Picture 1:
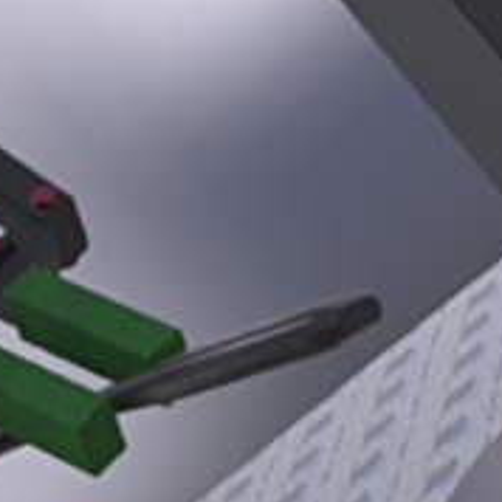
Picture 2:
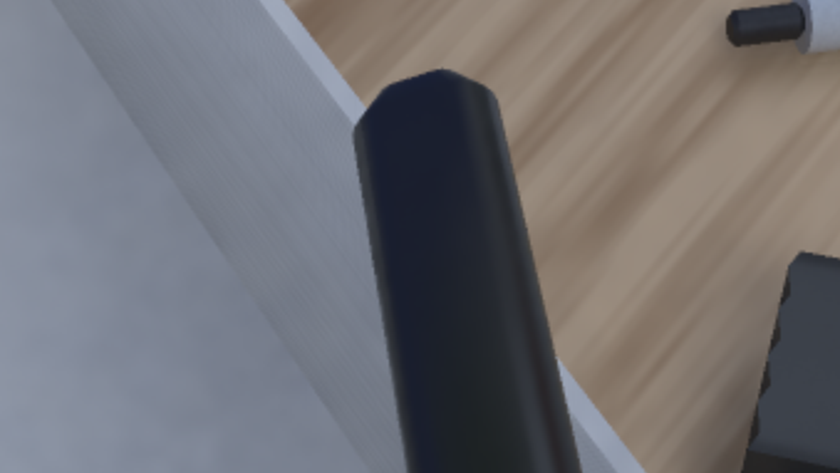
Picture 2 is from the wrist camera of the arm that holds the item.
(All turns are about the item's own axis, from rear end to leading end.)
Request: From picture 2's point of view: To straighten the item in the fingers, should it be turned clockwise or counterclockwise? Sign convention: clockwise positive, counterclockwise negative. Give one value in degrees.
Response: 17
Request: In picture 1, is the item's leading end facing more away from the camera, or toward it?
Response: toward
